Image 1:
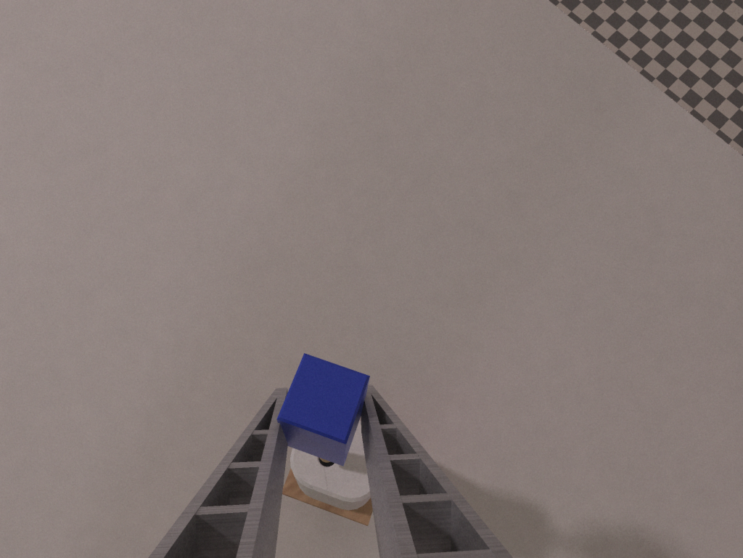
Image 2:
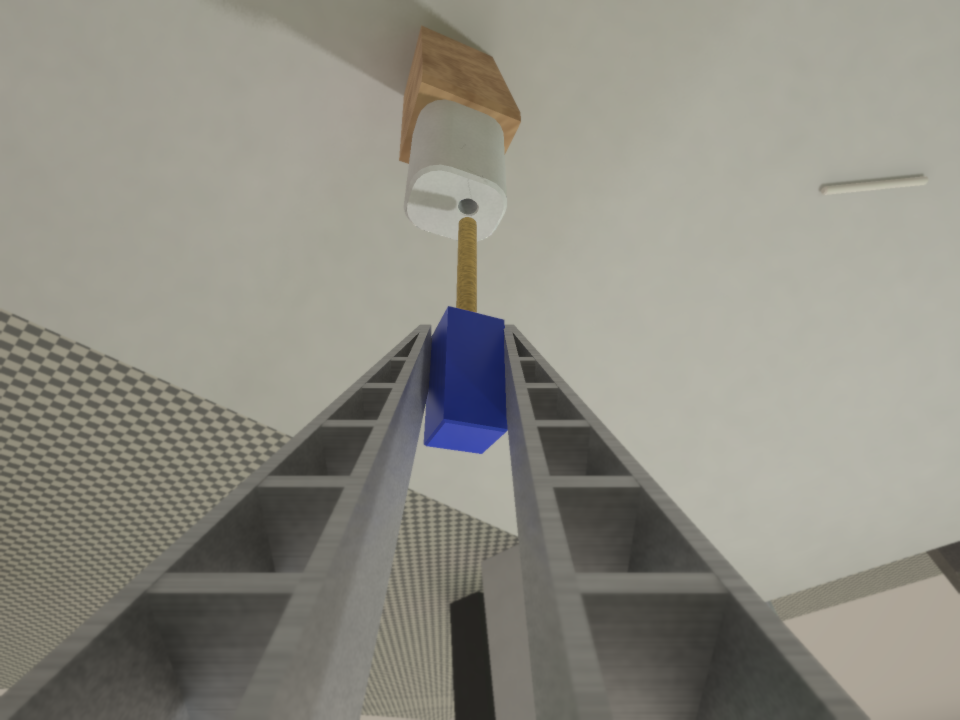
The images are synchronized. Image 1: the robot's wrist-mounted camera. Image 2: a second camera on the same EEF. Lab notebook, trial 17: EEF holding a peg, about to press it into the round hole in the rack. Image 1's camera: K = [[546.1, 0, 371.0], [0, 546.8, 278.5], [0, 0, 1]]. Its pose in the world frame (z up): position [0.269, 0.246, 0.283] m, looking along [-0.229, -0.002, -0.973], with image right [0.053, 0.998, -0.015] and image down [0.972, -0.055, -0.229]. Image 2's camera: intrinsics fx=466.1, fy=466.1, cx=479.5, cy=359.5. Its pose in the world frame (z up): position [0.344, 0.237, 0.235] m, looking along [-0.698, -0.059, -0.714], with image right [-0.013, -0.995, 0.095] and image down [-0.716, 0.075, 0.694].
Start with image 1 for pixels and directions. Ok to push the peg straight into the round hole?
Yes. It's lined up and straight, so push it straight in.
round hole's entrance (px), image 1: (327, 457)
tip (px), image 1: (327, 453)
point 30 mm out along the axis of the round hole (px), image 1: (326, 437)
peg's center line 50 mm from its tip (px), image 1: (325, 413)
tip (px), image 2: (467, 224)
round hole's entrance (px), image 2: (467, 207)
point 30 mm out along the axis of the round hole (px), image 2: (466, 287)
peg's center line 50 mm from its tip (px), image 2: (465, 381)
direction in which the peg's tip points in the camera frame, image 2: [-0.01, -0.84, 0.54]
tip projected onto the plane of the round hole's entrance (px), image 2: (467, 207)
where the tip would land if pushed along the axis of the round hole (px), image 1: (327, 457)
